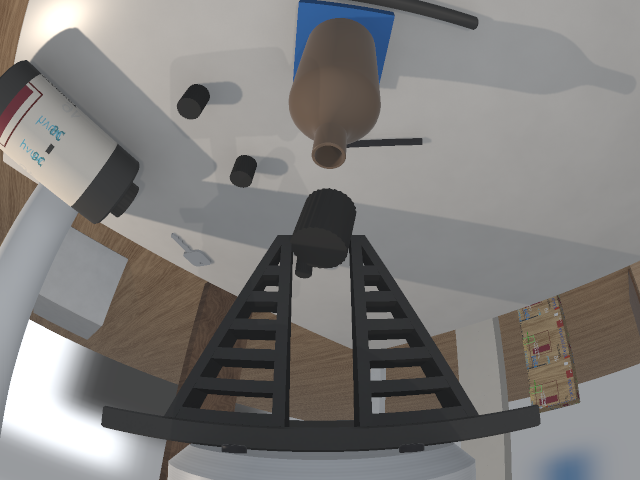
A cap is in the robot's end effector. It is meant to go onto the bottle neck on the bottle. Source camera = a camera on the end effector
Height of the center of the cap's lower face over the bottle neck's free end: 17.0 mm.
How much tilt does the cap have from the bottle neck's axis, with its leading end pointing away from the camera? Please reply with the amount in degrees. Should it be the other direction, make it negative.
7.4
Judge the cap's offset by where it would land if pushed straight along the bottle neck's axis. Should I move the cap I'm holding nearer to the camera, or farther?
I should move it nearer.
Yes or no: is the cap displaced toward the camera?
No
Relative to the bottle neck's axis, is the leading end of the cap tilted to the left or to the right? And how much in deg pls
right, 7.7°
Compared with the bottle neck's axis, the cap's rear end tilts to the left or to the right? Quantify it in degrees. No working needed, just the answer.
left, 7.7°
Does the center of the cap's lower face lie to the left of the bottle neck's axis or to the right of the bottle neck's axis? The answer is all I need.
right
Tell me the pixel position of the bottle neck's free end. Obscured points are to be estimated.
(328, 156)
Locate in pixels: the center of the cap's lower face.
(330, 209)
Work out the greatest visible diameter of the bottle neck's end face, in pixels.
34 px
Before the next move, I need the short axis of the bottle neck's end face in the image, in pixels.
26 px
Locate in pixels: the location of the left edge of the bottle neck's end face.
(311, 154)
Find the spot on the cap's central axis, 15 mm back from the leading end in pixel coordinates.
(320, 241)
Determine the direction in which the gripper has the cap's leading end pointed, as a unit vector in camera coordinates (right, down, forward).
[0.22, -0.69, 0.69]
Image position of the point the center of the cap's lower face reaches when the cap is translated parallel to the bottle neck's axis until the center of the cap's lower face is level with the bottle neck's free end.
(333, 174)
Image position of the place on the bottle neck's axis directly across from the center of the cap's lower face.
(324, 191)
